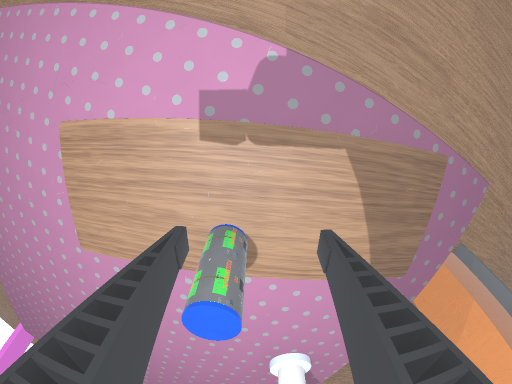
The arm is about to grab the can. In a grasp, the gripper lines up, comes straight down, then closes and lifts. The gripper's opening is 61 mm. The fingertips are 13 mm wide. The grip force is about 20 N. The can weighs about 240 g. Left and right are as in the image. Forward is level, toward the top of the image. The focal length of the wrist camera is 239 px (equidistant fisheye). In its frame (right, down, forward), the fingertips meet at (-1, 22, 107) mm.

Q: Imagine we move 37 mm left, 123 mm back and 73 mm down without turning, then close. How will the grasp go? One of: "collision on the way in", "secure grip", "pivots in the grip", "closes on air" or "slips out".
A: secure grip
